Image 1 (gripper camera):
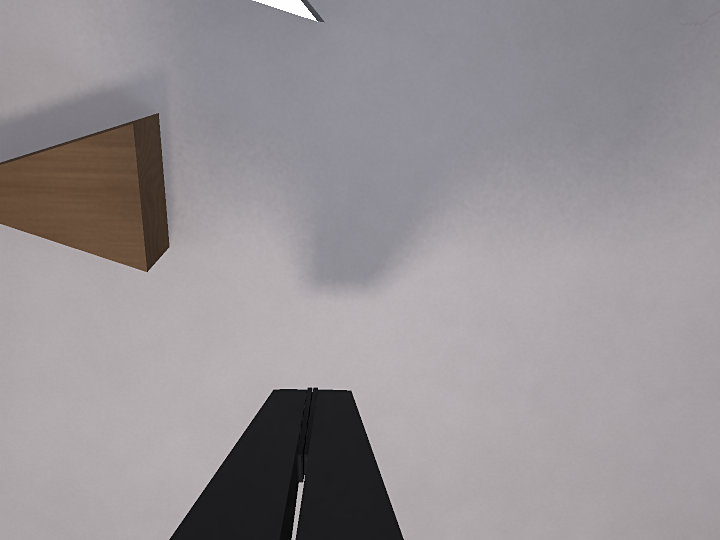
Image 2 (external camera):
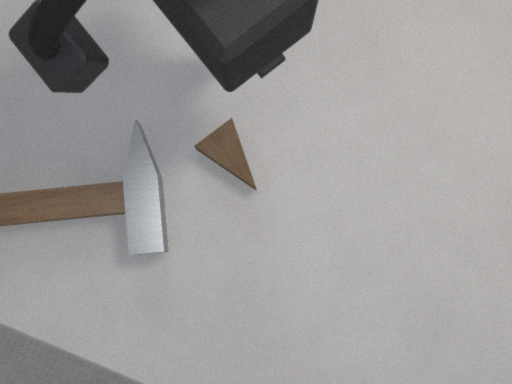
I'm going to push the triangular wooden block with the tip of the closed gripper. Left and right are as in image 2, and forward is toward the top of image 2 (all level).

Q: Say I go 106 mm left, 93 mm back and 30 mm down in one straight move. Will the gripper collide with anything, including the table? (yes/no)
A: yes
